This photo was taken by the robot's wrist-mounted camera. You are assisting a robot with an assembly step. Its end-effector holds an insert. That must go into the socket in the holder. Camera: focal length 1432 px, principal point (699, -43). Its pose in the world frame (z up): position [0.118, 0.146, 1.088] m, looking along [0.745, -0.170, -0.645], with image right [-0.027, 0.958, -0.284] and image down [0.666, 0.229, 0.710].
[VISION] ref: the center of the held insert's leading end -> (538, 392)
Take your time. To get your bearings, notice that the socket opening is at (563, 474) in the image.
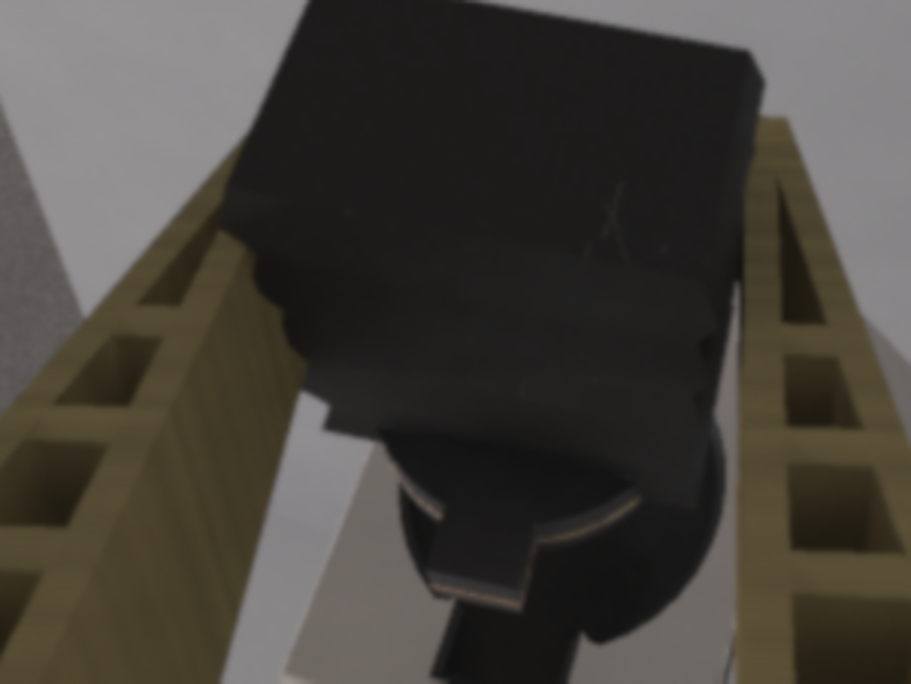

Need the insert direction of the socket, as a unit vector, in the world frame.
[1.00, 0.00, -0.09]
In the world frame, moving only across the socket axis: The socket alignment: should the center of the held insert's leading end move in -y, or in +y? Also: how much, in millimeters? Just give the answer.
1 mm +y
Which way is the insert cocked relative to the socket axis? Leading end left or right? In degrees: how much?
2 deg left
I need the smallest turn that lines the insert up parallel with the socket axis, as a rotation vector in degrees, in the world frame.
[0, 1, 2]
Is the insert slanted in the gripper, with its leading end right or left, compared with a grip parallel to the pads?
left
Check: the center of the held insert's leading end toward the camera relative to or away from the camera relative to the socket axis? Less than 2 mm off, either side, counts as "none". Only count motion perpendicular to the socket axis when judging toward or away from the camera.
none
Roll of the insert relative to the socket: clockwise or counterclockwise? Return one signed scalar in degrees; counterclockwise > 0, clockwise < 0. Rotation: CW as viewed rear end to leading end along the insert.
+4
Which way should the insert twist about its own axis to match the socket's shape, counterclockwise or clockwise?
clockwise
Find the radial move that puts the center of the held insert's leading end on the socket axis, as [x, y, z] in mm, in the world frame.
[0.0, 0.5, 0.1]
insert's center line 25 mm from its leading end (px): (522, 283)
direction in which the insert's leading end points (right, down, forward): [-0.04, 0.60, 0.80]
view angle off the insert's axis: 21 deg
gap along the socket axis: 25 mm
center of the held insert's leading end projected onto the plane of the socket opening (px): (558, 472)
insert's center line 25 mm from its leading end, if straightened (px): (511, 286)
